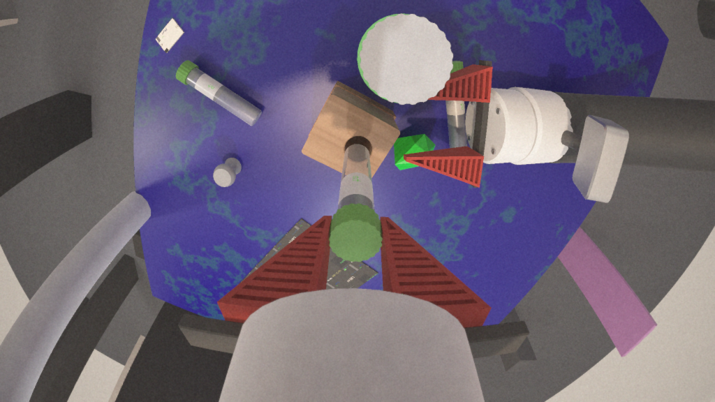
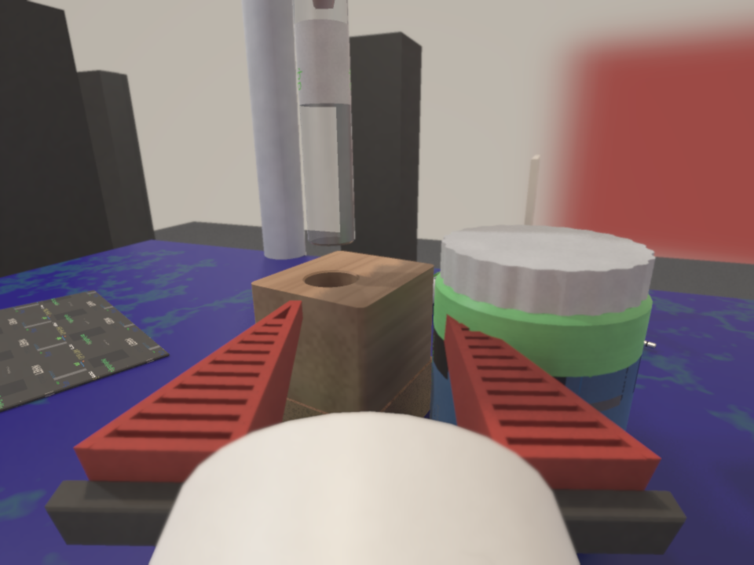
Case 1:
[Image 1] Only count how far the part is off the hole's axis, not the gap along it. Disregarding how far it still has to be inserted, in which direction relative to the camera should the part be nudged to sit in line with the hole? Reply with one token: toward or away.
away

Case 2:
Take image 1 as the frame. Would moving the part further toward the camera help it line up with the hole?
No
